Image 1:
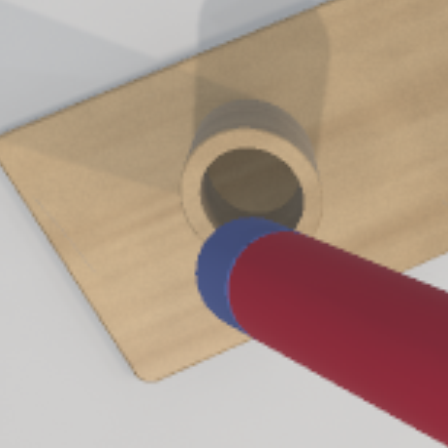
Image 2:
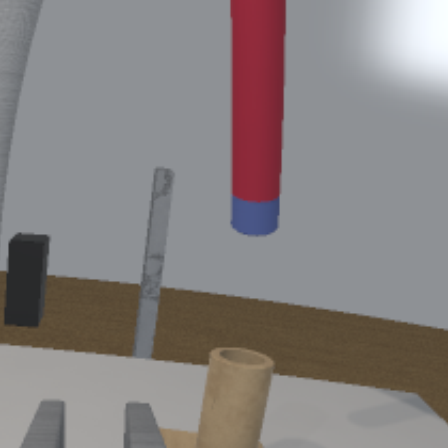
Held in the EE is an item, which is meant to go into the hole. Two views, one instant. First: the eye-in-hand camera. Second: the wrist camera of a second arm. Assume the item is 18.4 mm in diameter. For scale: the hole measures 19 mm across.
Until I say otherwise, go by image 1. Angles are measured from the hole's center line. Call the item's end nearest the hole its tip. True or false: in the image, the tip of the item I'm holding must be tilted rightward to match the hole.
True
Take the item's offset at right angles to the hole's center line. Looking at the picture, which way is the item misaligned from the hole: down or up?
Down
